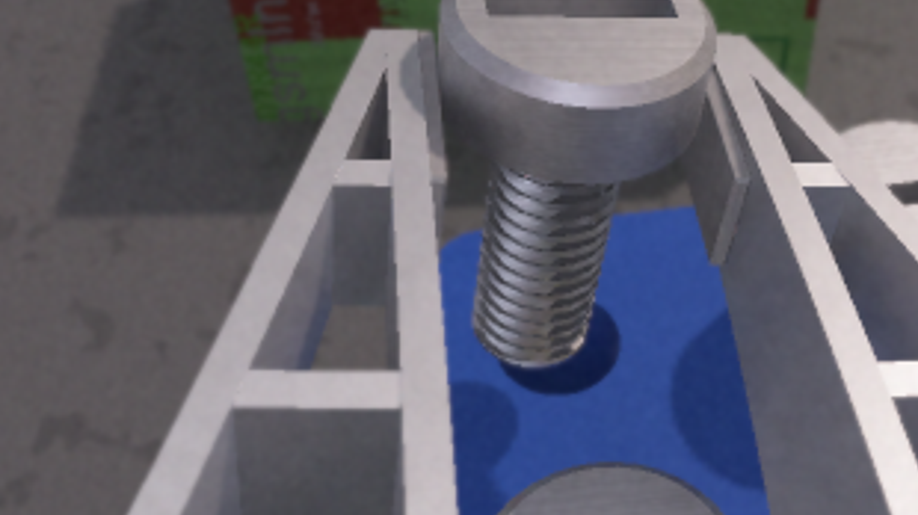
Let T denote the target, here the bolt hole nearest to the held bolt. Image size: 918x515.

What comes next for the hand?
Tilt the held bolt's top 7 degrees to the left and 5 degrees toward the viewer, pivoting on its lower end. Shift the held bolt 2.5 mm to the right and 3.7 mm away from the viewer. Then guide it straight in.

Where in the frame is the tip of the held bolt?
(529, 325)

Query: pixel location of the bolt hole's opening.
(557, 342)

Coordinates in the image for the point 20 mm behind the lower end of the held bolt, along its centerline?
(560, 145)

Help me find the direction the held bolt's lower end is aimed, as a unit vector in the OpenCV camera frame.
[0.02, 0.77, 0.64]

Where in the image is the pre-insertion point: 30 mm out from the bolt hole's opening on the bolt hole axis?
(557, 101)

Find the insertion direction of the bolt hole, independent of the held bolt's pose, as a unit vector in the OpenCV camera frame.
[0.16, 0.71, 0.68]

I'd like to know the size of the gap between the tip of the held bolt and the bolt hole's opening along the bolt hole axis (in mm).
7.6

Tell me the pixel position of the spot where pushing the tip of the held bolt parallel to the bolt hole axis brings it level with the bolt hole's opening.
(529, 376)

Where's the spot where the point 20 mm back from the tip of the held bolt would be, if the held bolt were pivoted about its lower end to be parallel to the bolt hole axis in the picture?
(525, 161)

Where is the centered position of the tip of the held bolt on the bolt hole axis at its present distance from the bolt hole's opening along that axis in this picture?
(558, 290)

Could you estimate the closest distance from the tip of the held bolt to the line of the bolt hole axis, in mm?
4.4
